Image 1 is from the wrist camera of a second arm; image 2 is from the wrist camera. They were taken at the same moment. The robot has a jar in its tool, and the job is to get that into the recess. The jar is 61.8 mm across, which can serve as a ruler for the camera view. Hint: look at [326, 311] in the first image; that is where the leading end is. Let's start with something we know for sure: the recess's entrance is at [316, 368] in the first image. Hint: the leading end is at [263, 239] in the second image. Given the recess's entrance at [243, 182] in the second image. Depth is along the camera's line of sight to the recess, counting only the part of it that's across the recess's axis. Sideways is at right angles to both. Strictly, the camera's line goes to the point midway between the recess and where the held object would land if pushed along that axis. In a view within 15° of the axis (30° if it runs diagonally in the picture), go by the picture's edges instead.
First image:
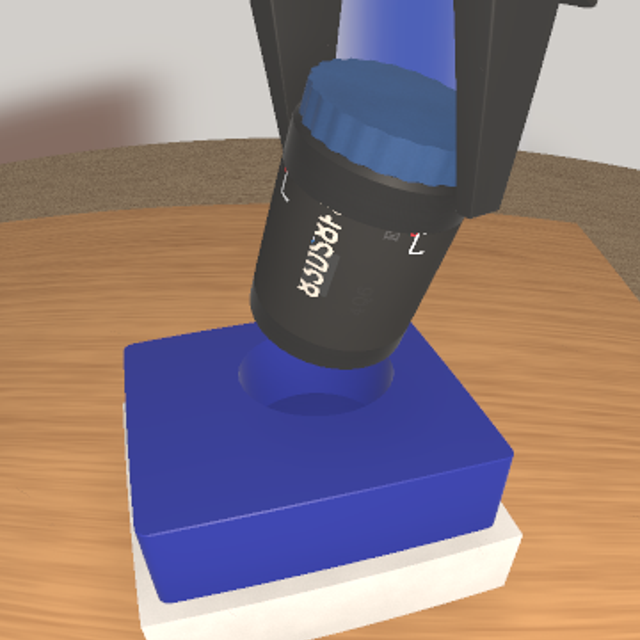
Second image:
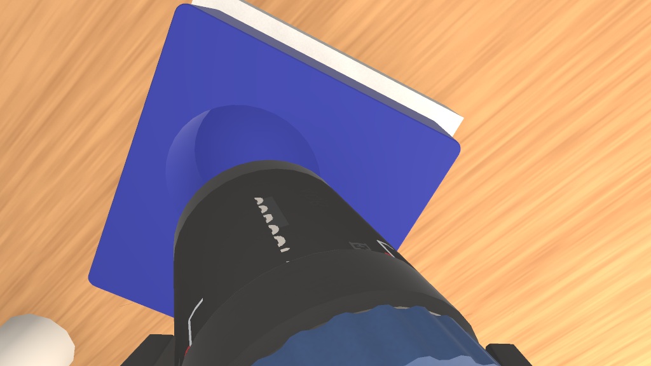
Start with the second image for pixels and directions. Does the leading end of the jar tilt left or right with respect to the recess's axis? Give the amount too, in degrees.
Left, 19°
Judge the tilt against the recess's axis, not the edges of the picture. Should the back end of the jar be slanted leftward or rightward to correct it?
It should be slanted leftward.
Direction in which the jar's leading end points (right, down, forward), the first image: [-0.24, 0.50, 0.83]
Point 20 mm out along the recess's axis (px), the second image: [232, 200]
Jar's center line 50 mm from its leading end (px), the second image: [303, 327]
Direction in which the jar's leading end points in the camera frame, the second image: [-0.34, -0.33, 0.88]
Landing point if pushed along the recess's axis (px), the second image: [277, 199]
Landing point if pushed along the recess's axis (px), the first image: [326, 389]
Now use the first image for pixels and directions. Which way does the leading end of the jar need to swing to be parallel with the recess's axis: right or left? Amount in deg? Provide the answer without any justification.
Right, 14°
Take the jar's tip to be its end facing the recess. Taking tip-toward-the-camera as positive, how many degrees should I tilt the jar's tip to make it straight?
16 degrees
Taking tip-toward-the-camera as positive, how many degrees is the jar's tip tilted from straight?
-16 degrees
